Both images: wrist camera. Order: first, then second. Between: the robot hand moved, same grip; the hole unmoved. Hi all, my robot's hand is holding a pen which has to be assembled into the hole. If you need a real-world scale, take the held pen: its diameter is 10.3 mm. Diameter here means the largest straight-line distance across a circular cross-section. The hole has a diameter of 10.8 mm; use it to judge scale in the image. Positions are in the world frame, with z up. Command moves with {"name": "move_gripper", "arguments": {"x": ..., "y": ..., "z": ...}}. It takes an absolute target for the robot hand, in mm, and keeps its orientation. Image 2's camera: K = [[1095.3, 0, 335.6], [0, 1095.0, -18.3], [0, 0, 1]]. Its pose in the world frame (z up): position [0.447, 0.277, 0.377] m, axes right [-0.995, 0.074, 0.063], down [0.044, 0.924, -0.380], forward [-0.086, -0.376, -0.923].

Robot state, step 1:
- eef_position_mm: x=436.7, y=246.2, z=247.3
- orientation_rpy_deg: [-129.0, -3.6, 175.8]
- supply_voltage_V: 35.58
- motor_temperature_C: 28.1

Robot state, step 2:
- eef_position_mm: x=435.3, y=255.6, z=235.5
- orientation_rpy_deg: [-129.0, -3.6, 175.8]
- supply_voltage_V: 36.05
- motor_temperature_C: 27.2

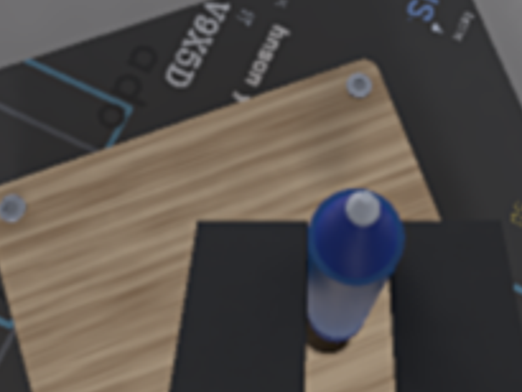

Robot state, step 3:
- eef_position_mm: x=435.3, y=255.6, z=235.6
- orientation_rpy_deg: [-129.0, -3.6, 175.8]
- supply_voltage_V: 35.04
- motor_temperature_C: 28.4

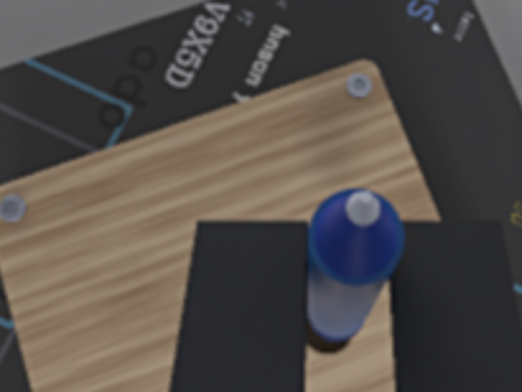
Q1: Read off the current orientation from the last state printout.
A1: [-129.0, -3.6, 175.8]
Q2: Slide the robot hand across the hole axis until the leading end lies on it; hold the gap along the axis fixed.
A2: {"name": "move_gripper", "arguments": {"x": 435.3, "y": 255.6, "z": 235.6}}
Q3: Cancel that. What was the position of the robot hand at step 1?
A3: x=436.7, y=246.2, z=247.3
